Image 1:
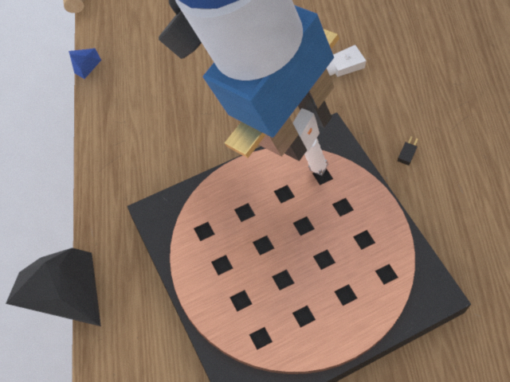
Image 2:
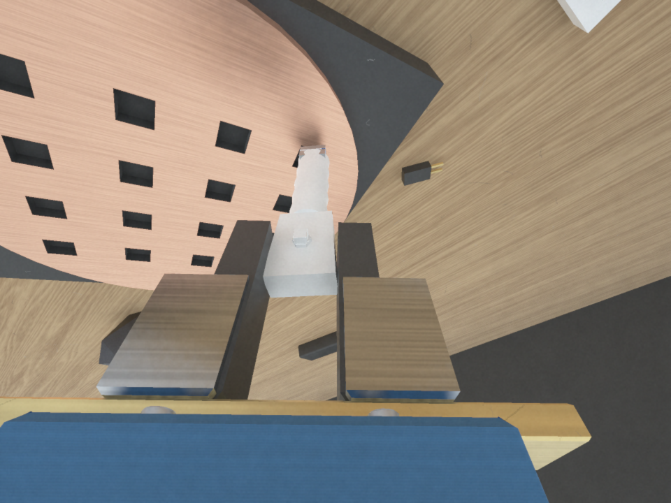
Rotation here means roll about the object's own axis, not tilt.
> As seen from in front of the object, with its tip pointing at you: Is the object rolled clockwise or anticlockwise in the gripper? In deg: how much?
Clockwise, 6°
